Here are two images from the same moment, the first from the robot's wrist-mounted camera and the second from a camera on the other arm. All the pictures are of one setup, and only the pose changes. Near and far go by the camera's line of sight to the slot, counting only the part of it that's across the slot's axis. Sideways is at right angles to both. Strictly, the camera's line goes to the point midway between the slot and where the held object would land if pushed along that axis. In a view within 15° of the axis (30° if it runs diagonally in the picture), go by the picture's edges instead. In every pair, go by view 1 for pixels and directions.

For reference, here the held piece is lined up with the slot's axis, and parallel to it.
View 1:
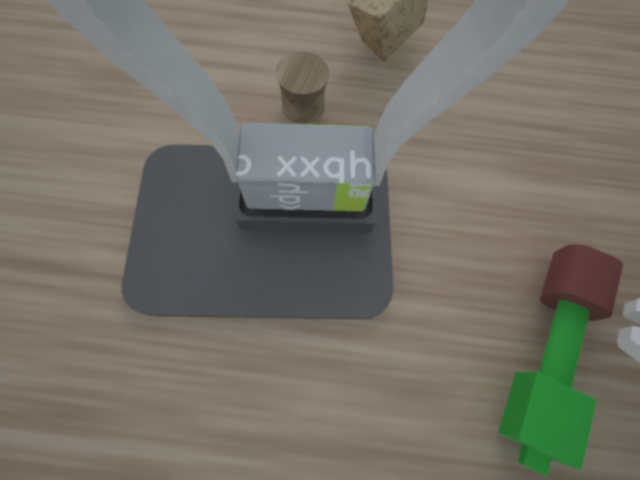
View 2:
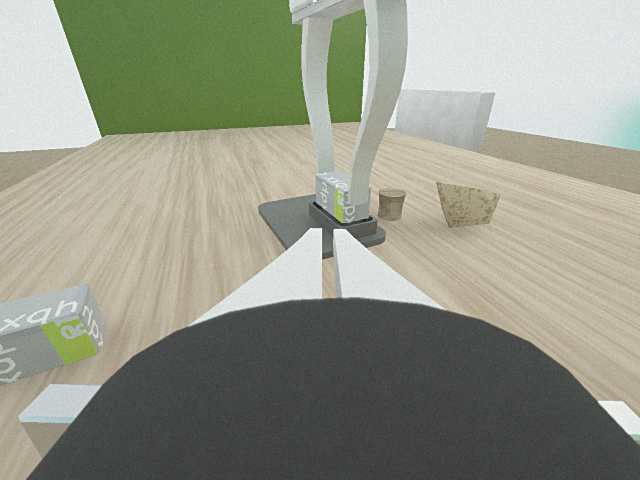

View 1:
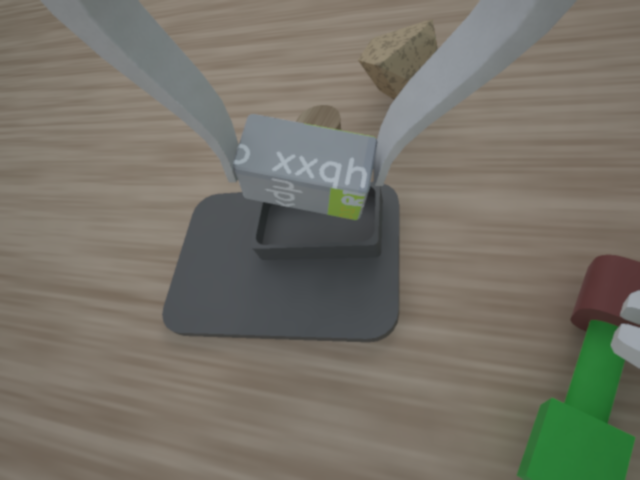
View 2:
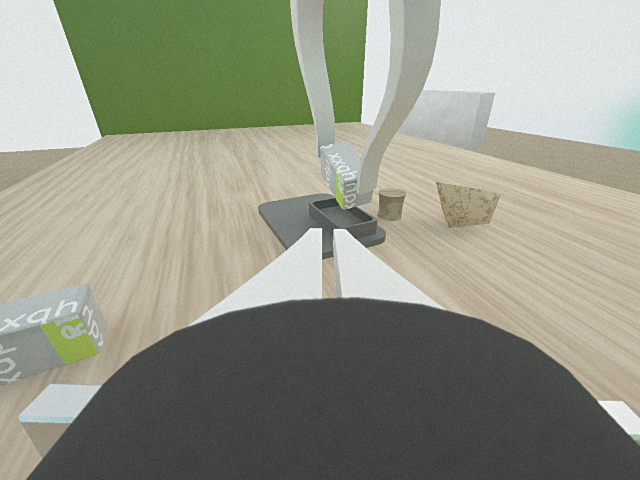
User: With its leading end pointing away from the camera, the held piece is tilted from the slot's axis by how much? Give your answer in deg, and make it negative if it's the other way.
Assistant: 16.1
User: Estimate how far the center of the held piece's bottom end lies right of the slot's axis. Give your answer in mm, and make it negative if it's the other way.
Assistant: 2.2
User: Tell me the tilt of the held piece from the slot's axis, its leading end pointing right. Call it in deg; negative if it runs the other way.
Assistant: -10.7
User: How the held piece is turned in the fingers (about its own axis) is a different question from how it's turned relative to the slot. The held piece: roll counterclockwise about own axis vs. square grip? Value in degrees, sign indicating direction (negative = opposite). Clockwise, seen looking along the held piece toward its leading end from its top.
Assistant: -10.7
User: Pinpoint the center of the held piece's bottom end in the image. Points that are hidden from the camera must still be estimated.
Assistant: (306, 184)
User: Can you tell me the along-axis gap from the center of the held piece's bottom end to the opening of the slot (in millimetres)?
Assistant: 19.3

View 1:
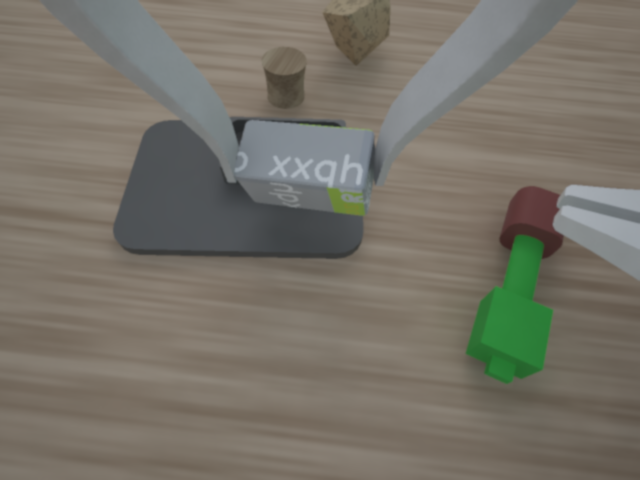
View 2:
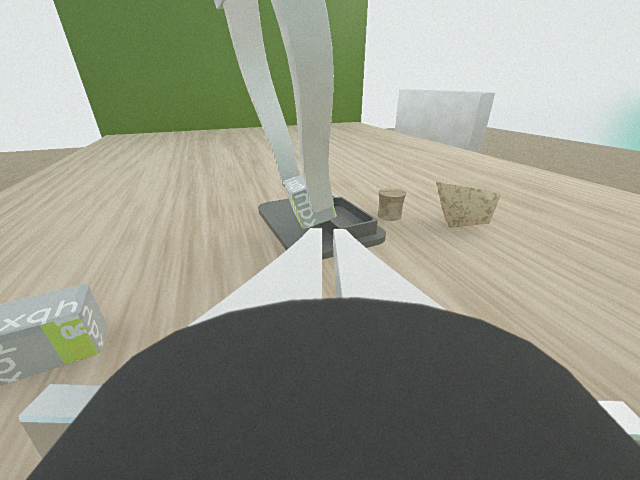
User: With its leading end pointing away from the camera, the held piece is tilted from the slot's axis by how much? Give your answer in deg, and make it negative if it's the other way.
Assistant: 12.5
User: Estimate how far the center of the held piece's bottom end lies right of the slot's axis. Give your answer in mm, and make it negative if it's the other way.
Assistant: 12.1
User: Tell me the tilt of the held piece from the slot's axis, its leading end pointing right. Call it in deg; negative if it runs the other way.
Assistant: 11.3
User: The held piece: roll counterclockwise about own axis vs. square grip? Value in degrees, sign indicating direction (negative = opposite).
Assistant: -10.4
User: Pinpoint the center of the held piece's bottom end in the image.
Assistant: (313, 183)
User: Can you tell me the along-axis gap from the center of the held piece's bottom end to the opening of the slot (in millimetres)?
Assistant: 8.3

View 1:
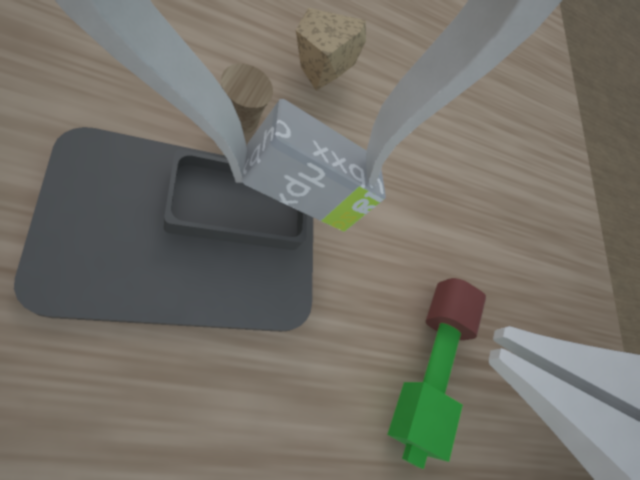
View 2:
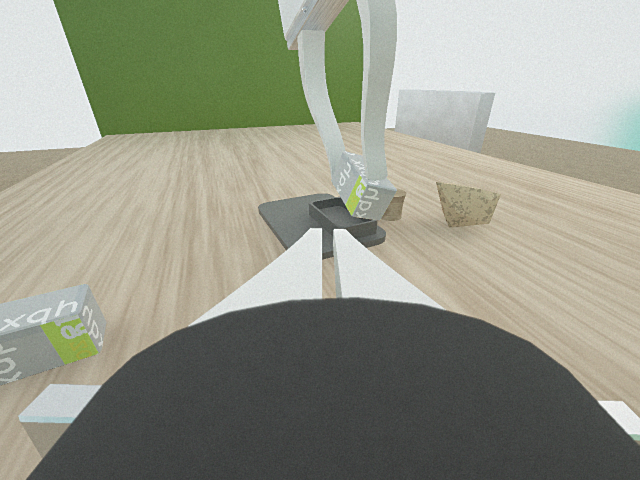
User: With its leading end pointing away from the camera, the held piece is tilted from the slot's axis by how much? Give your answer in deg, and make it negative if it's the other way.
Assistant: -20.3
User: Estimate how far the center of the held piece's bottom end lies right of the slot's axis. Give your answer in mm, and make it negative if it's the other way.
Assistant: 17.4
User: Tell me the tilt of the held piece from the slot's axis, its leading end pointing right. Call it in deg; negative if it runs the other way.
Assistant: -7.5
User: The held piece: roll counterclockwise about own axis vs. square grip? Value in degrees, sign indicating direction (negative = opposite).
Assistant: 0.9
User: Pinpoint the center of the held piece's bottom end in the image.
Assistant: (297, 189)
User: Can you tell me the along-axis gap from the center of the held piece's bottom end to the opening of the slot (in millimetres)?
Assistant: 15.8

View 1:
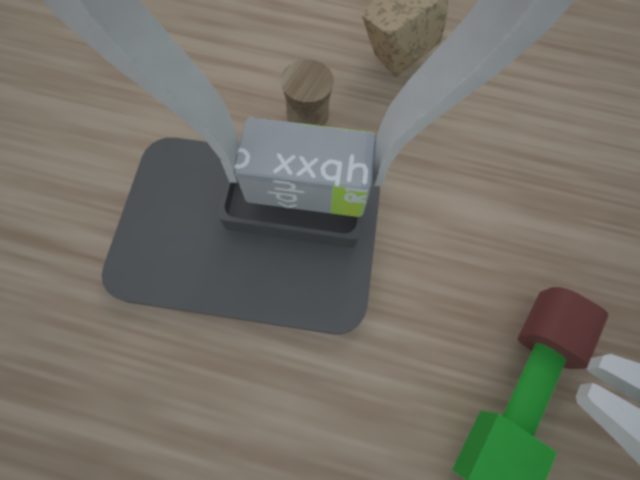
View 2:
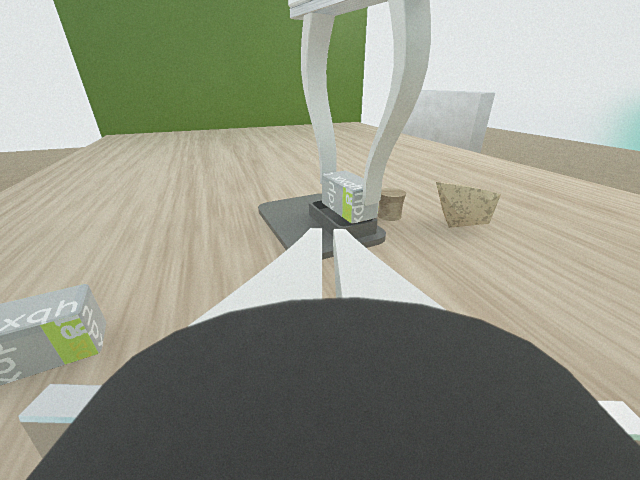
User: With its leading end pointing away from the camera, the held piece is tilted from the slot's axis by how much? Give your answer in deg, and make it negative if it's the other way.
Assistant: -0.2
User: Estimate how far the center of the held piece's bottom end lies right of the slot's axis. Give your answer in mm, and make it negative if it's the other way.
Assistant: 5.7
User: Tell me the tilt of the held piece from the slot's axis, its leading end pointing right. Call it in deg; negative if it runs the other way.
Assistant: 0.7
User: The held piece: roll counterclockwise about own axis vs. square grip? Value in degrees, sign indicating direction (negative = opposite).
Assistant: -7.2
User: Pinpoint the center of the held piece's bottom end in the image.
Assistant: (307, 184)
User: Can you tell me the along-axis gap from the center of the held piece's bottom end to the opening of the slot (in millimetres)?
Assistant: 1.6

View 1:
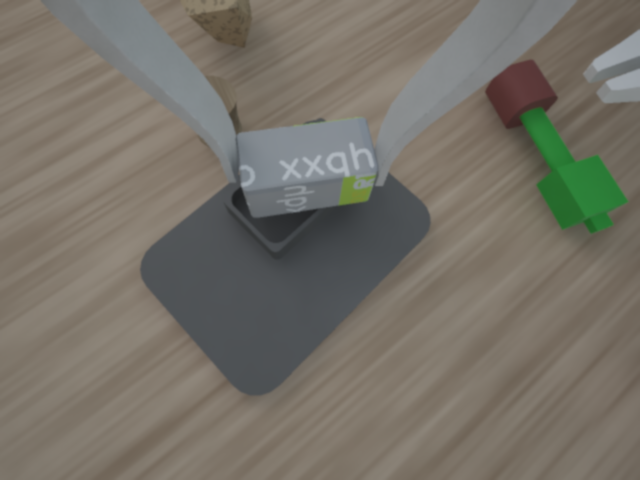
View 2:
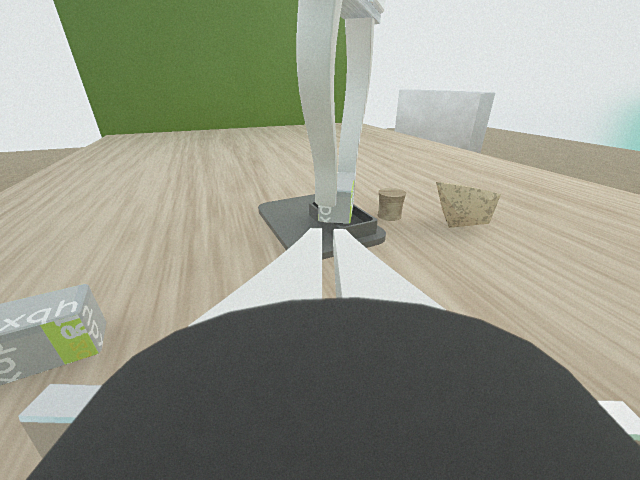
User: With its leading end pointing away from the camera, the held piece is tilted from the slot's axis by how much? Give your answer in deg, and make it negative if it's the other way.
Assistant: -0.9
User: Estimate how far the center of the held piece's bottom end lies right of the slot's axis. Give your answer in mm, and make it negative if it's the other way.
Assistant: 3.0
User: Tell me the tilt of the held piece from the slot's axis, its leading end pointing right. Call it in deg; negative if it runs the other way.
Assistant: 0.5
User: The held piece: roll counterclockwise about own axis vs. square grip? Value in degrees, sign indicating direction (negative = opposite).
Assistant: 10.9
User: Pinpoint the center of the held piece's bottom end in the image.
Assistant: (306, 184)
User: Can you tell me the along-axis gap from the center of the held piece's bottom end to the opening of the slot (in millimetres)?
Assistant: 0.8
